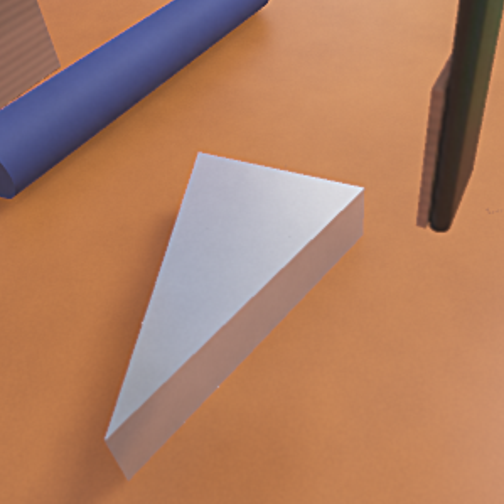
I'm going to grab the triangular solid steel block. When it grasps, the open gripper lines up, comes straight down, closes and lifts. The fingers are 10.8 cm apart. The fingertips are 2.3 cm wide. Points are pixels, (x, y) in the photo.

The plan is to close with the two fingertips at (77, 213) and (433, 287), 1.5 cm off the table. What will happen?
It's held firmly, and lifts cleanly.
